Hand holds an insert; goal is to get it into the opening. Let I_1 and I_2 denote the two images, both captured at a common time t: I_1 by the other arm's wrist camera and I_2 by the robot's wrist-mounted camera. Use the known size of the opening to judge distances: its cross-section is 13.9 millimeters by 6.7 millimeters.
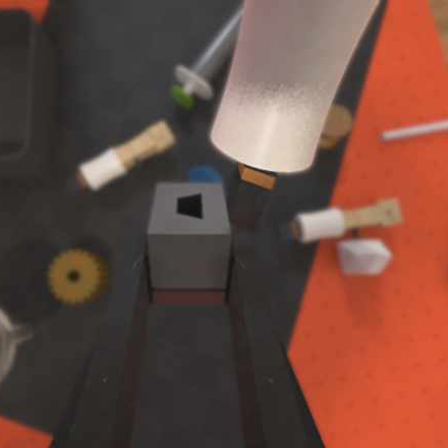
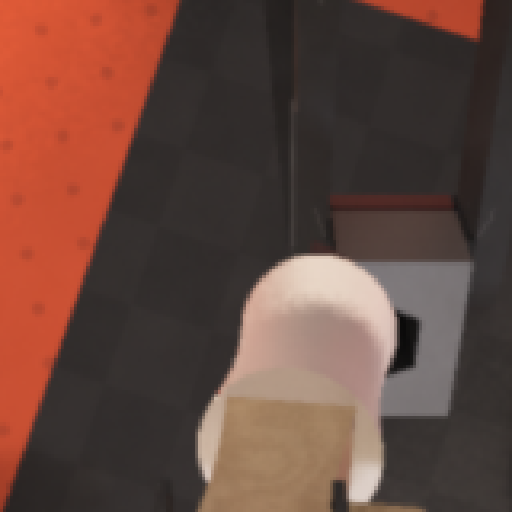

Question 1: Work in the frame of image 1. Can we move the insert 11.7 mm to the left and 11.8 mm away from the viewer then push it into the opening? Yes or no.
No. Tilt the insert's back end 9 deg to the left and 3 deg away from the viewer, pivoting on its tip. Then make that move, and push it straight in.
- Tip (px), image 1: x=238, y=214
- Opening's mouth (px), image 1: x=189, y=205
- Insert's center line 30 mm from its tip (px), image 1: x=288, y=59
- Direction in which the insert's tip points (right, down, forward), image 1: [-0.16, 0.75, 0.64]
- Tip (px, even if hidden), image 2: x=330, y=282
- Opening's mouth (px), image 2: x=395, y=343
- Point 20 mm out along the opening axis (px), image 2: x=411, y=421
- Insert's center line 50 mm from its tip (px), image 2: x=280, y=490
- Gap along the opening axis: 5.0 mm
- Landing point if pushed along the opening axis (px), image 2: x=328, y=264
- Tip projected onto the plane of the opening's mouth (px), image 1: x=236, y=233
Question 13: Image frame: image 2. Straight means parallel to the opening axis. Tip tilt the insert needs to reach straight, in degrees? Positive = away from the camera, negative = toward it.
-6°
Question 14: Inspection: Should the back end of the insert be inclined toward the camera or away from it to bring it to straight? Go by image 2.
The back end should be inclined 6° away from the camera.
